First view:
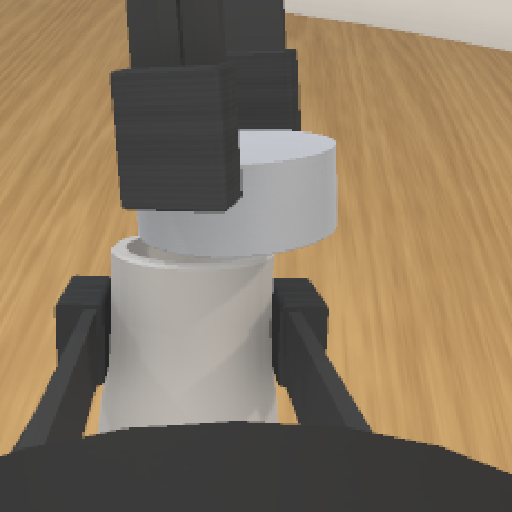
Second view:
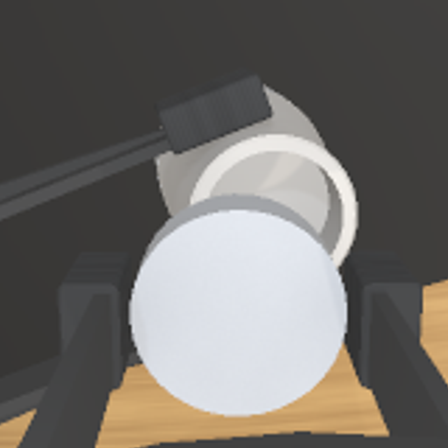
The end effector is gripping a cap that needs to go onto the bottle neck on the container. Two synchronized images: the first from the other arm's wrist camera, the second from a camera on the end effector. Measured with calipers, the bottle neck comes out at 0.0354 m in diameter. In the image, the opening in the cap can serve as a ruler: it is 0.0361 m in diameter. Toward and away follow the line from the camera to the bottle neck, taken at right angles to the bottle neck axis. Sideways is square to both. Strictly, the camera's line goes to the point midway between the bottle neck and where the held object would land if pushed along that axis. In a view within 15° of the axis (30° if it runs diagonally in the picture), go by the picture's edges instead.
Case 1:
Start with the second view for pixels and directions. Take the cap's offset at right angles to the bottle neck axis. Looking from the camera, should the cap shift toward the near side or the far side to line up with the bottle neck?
Near side
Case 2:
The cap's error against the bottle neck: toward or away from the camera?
Away
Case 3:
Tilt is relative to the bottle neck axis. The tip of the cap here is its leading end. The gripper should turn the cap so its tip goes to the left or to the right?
So the tip goes to the left.
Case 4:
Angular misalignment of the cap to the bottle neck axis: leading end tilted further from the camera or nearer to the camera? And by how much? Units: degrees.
5° further
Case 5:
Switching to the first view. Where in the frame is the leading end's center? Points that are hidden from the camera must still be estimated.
[237, 226]
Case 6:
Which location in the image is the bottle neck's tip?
[192, 246]
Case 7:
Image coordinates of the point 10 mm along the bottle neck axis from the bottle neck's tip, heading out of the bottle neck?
[193, 201]
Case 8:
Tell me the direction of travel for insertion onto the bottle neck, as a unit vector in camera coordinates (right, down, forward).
[-0.02, 0.99, 0.17]
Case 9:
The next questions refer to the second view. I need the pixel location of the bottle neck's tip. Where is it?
[274, 220]
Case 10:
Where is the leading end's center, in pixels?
[237, 291]
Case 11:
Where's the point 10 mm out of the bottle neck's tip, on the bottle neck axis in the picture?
[283, 233]
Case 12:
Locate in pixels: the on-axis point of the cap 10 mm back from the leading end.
[238, 306]
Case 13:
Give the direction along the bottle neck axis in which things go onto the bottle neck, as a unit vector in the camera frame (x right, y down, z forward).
[-0.15, -0.21, 0.97]
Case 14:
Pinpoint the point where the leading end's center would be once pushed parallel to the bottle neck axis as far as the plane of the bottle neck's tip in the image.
[232, 279]
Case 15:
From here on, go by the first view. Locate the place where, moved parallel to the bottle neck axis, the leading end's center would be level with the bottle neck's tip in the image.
[236, 261]
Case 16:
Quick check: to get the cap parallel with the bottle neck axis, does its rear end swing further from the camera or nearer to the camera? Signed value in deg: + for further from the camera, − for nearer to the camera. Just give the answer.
5
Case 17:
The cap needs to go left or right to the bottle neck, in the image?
Left
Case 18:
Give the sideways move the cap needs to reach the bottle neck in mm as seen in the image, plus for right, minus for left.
-9.3 mm
